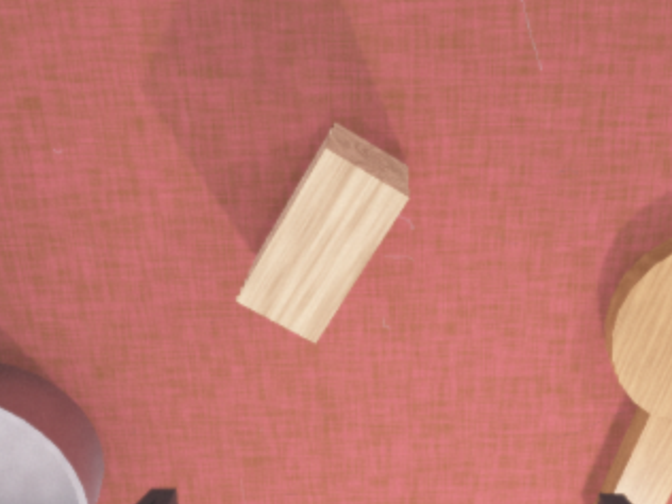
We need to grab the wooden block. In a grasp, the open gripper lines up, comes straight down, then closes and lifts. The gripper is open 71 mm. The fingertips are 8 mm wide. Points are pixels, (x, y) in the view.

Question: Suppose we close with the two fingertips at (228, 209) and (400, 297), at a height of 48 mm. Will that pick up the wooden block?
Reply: No
